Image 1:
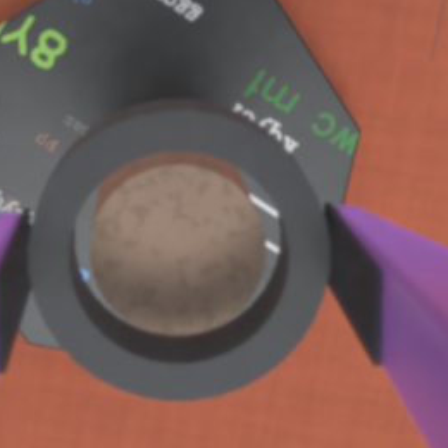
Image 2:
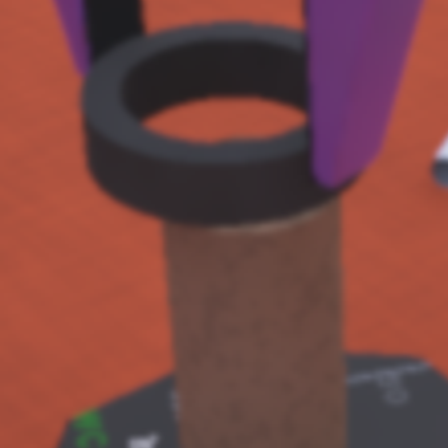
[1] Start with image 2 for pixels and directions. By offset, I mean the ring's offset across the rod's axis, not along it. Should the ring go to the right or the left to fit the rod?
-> It should go to the right.

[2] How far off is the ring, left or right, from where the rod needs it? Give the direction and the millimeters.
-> 2.4 mm left

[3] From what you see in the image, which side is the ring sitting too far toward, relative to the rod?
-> The left

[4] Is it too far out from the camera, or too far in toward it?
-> Too far in toward the camera, 2.9 mm.
